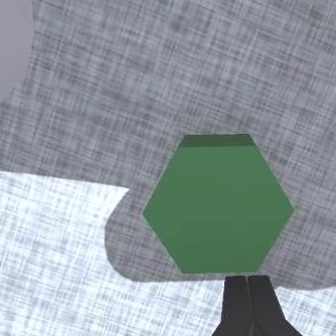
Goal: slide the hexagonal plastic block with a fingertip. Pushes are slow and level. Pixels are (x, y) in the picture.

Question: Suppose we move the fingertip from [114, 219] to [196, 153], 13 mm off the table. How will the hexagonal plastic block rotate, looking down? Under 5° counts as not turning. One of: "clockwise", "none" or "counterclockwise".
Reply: clockwise
